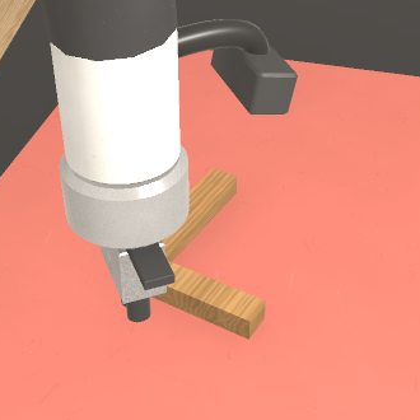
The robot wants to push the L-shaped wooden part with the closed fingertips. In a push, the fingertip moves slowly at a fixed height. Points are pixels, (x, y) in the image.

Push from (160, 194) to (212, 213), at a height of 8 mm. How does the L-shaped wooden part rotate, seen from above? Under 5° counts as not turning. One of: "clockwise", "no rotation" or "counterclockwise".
clockwise

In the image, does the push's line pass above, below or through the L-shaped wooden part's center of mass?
Above it

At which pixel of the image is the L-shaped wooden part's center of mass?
(188, 251)

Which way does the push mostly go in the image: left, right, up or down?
right
